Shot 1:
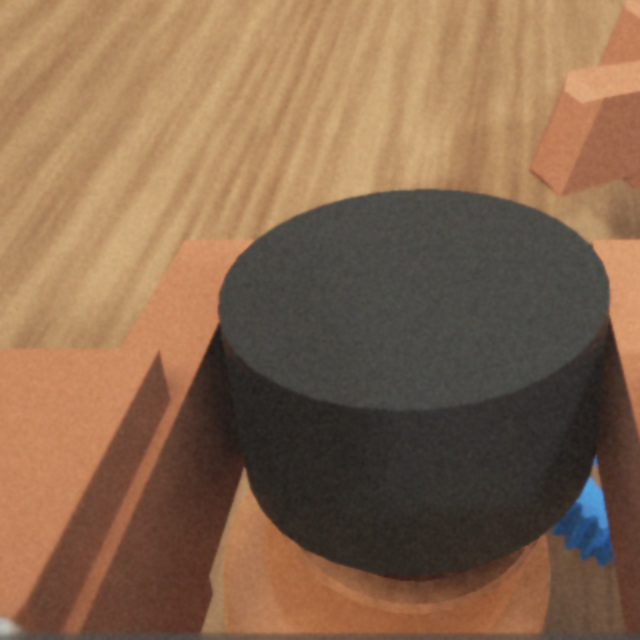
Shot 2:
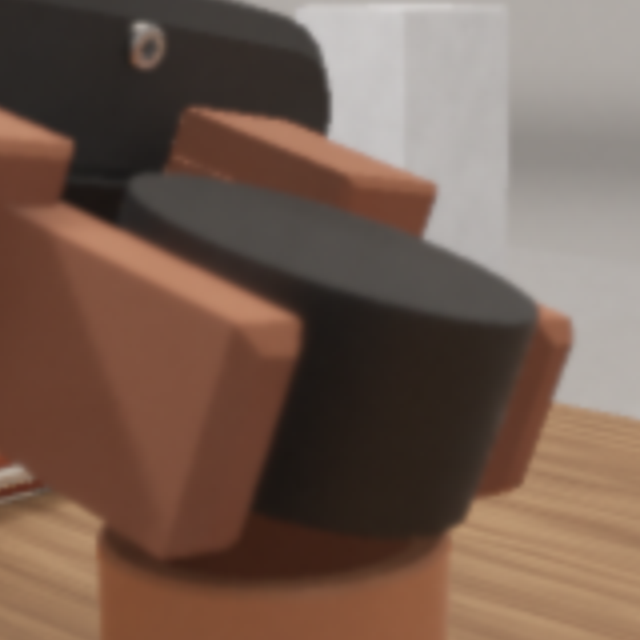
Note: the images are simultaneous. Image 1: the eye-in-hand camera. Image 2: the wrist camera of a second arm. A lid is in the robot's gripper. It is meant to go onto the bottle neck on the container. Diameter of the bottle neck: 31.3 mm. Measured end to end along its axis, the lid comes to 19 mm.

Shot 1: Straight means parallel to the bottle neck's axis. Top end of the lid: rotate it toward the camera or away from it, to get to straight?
Toward

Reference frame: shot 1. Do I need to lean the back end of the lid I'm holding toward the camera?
Yes.

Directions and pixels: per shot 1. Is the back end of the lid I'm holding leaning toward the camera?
No.

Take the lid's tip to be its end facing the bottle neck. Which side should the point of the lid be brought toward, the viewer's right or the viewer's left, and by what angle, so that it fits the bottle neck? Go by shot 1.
The viewer's left, 12°

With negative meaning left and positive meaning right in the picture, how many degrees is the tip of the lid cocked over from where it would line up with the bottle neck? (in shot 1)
12°

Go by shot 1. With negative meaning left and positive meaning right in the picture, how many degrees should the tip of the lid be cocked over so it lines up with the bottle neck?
-12°
